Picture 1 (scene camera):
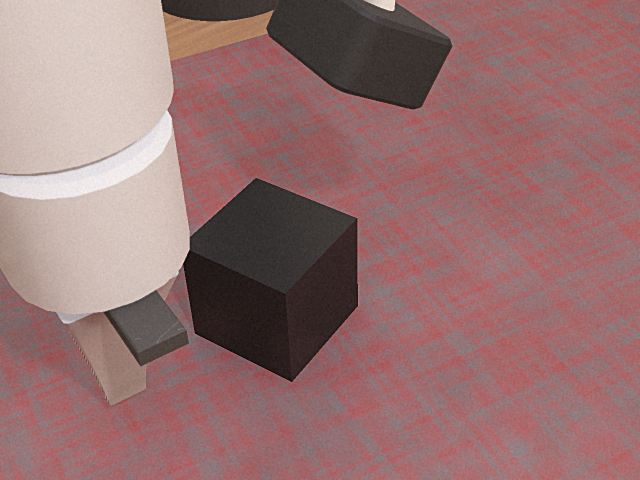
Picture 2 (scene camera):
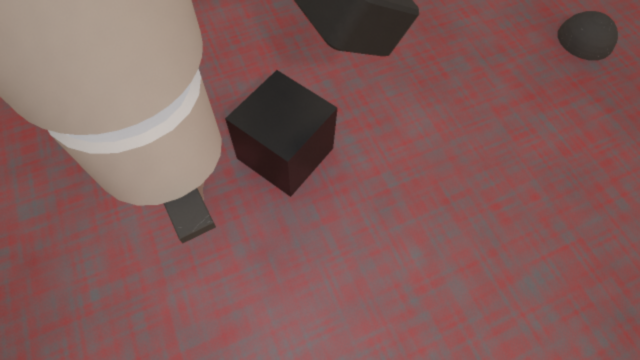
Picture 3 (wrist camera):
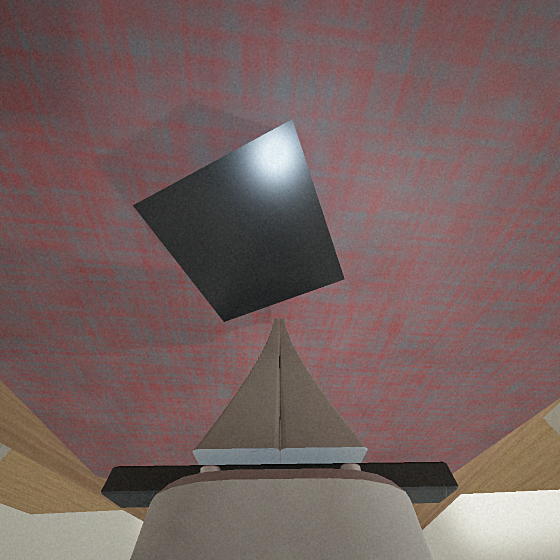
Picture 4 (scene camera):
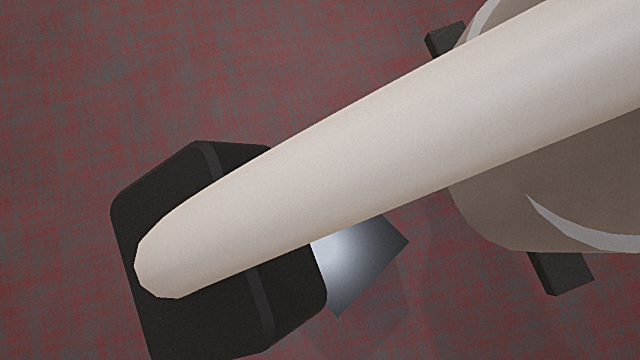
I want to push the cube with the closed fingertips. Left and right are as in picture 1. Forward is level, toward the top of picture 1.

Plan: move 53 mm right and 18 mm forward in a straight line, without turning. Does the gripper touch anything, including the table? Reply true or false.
true
